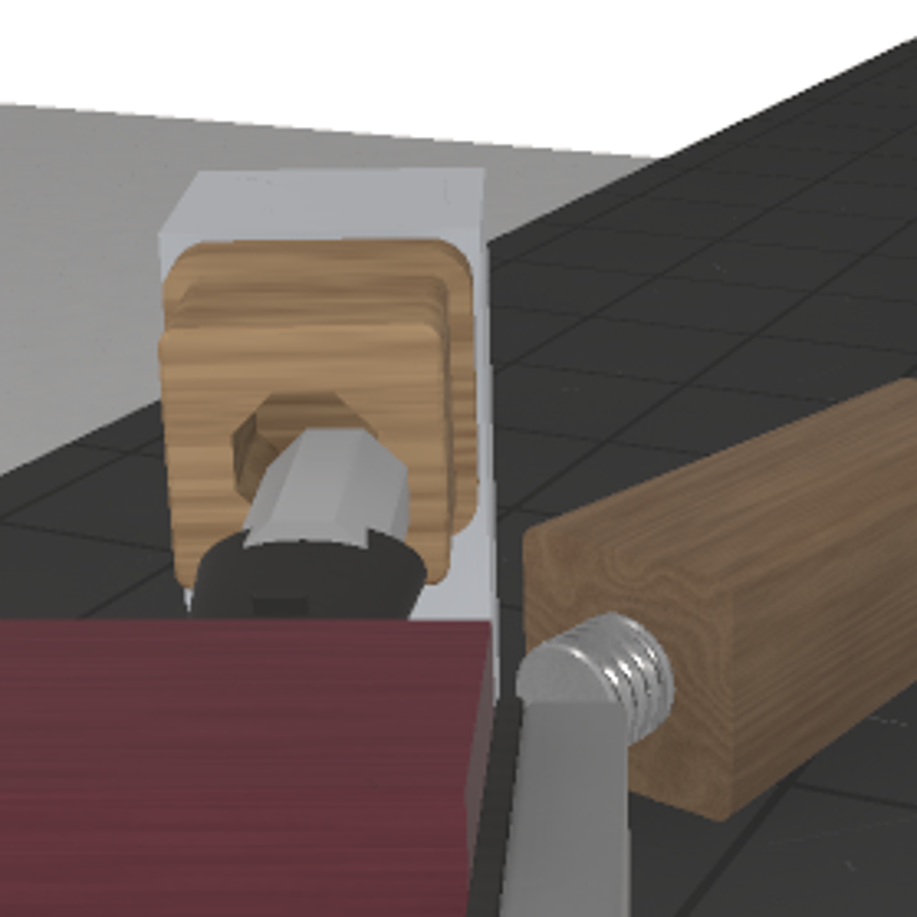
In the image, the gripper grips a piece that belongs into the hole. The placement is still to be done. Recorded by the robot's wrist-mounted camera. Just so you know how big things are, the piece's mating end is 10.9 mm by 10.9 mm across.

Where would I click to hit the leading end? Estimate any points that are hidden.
[340, 491]

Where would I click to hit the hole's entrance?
[306, 461]

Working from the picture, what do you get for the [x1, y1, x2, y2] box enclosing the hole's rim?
[232, 392, 379, 529]

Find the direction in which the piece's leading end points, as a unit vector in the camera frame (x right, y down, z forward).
[0.00, -0.38, 0.93]

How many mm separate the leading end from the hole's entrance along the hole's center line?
3 mm

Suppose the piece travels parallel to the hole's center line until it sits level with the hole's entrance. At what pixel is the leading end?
[342, 478]

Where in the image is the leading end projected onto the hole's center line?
[302, 473]

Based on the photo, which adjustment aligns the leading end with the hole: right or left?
left

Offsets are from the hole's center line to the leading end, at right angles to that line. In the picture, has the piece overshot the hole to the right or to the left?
It has overshot to the right.

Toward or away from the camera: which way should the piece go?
Toward the camera

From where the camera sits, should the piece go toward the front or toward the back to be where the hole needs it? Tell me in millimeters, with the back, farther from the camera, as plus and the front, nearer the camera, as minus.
-1 mm

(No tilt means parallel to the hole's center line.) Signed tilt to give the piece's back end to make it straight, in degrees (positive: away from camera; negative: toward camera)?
-4°

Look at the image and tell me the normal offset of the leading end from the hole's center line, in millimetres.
3 mm
